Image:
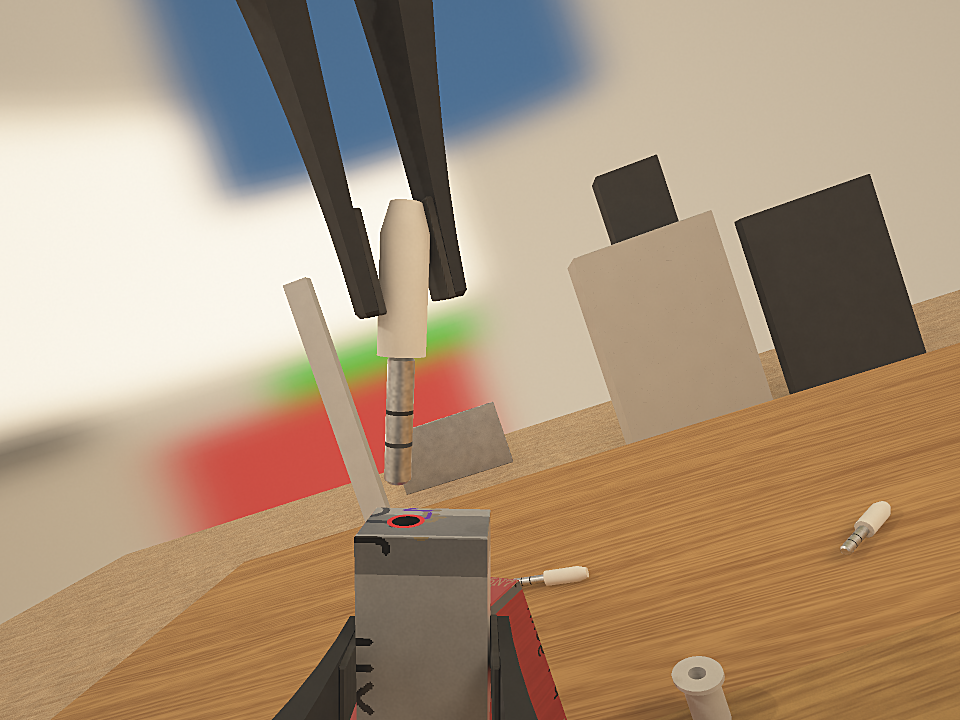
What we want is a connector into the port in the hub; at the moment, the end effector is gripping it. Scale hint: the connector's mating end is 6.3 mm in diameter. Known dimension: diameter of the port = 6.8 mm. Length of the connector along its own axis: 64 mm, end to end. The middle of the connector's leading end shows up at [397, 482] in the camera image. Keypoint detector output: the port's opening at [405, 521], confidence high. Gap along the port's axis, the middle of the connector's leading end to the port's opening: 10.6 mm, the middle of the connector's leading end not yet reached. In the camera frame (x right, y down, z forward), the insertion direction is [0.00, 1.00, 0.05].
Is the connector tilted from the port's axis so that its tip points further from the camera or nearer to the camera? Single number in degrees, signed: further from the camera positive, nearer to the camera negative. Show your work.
If it were straight, the connector would be seen about 74° from end-on
It's seen about 71° from end-on
Its rear end leans 74 - 71 = 3° nearer to the camera, so its tip points further from the camera
=> +3

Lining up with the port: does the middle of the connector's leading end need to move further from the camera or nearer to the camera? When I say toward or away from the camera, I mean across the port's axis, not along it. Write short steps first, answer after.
Tip at [397, 482], port at [405, 521]
Gap along the axis ≈ 10.6 mm
Pushed straight in, it lands at [397, 526]
Its miss has a component of 4.7 px nearer to the camera
Scale that way ≈ 1.5 px/mm
Offset = 4.7 / 1.5 = 3.1 mm
=> Further

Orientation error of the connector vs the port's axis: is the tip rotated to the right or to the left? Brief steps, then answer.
Tip at [397, 482]
50 mm back along its center line: [404, 267]
If it were straight, that would be at [395, 268]
The difference has a component of 8.9 px to the right
At about 4.42 px/mm, that's 8.9 / 4.42 = 2.0 mm
Its rear end leans asin(2.0 / 50) = 2° that way, so its tip points to the left
=> Left
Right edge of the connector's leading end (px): [406, 482]
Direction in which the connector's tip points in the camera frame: [-0.05, 0.99, 0.10]
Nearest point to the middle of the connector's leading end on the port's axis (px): [405, 478]
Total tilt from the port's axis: 4 deg
